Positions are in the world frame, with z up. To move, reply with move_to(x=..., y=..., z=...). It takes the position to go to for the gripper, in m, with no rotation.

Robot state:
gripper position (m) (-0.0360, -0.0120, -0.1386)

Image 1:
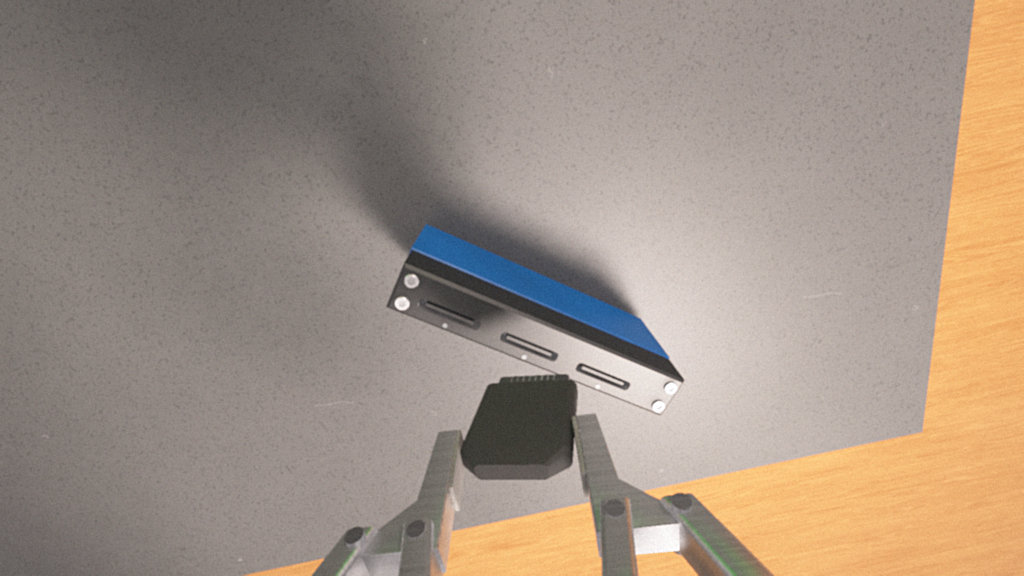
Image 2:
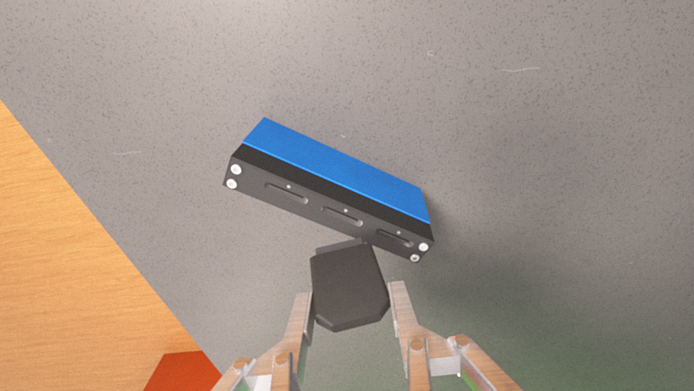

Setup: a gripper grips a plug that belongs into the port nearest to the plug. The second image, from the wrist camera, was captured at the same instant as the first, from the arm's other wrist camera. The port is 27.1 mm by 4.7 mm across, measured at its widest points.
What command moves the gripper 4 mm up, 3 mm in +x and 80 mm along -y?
move_to(x=-0.0330, y=-0.0920, z=-0.1346)
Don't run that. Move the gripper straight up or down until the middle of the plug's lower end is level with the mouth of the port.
move_to(x=-0.0360, y=-0.0120, z=-0.1649)
